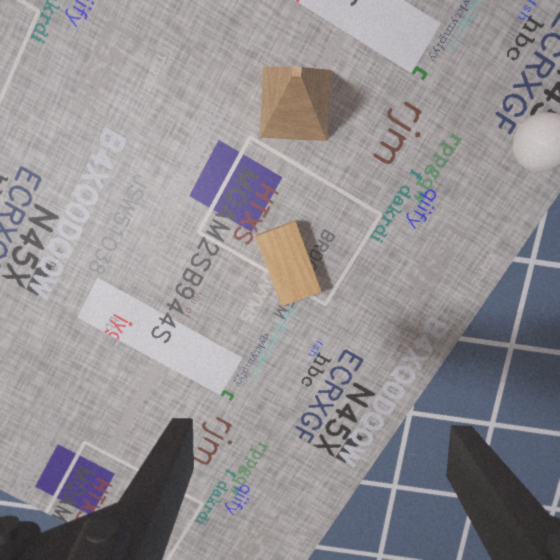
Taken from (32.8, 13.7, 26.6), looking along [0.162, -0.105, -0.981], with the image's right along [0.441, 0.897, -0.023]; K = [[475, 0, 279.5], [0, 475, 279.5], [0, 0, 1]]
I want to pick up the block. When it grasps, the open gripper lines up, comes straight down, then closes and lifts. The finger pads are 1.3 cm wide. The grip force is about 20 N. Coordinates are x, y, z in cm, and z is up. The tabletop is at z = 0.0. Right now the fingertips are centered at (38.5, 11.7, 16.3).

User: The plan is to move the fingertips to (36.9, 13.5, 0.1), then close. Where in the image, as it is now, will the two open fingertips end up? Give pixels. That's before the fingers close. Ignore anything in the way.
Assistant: (266, 254) and (373, 256)

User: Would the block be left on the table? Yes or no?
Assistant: Yes

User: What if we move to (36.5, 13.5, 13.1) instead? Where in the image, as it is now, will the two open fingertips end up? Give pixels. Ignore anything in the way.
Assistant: (236, 305) and (443, 309)

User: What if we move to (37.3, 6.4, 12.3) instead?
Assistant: (59, 412) and (242, 417)

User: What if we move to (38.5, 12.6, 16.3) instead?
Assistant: (227, 429) and (485, 435)
